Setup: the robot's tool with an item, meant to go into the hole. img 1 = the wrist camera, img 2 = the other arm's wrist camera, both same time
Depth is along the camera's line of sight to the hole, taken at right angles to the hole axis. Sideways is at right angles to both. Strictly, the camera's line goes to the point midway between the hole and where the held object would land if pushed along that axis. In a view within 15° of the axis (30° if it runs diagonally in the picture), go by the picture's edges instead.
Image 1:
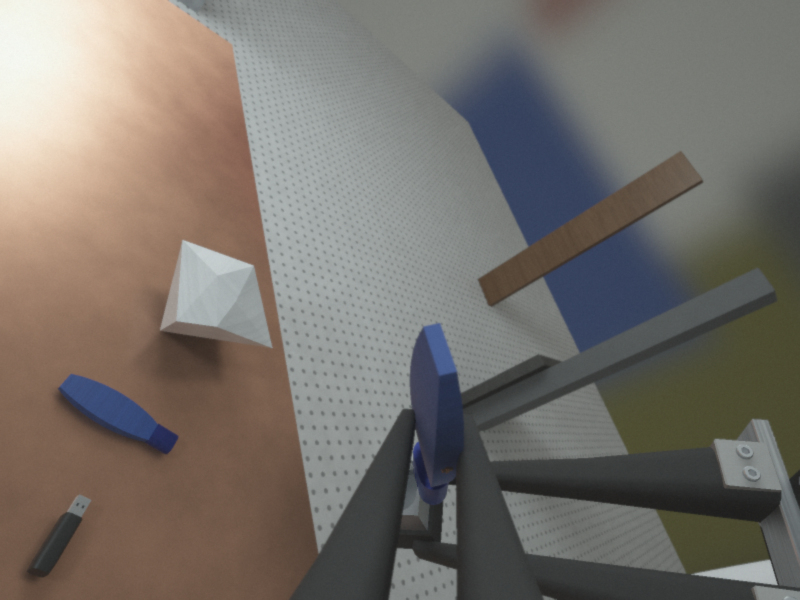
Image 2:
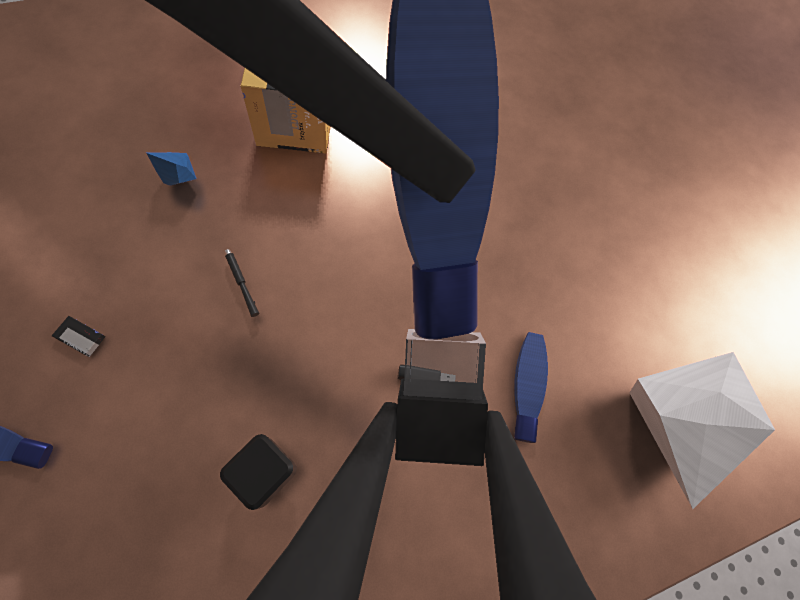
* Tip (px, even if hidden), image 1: (430, 480)
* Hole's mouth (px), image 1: (401, 483)
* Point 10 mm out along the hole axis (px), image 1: (393, 471)
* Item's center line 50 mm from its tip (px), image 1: (434, 421)
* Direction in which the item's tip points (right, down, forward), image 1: [0.03, 0.61, 0.80]
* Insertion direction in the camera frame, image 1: [0.25, 0.67, 0.70]
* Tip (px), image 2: (446, 329)
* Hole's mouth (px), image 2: (445, 335)
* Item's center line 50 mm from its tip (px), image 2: (442, 124)
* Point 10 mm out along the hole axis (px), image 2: (447, 300)
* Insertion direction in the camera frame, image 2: [-0.04, 0.99, 0.14]
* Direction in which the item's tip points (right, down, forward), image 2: [0.05, 0.93, 0.36]
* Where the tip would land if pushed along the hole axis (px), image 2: (445, 344)
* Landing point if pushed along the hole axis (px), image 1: (432, 485)
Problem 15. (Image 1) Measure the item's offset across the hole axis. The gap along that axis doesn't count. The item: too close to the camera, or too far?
Too close
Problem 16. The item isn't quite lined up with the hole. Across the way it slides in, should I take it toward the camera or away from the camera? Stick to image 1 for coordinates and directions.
away
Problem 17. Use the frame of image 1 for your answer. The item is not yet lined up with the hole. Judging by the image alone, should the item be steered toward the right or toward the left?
Toward the left
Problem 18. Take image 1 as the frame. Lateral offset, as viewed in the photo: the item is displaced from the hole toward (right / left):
Right
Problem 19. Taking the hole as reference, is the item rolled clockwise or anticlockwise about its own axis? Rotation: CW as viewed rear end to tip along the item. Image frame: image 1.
Anticlockwise
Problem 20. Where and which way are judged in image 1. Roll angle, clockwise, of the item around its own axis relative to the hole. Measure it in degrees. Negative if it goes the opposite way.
-20
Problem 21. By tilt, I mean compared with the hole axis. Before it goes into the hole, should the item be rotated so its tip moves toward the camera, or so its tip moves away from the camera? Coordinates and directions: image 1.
It should be rotated so its tip moves toward the camera.
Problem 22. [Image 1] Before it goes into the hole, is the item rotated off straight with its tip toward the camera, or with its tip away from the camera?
It's rotated with its tip away from the camera.
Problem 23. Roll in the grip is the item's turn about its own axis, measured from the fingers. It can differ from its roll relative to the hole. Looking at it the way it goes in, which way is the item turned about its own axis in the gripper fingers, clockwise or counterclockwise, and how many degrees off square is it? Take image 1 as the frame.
20° counterclockwise
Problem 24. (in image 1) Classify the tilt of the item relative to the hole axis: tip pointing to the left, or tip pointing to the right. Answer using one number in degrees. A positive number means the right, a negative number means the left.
-8
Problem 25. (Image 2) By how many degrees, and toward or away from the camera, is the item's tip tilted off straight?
14 degrees, away from the camera.
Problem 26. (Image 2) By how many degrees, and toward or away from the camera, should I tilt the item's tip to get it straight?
14 degrees, toward the camera.
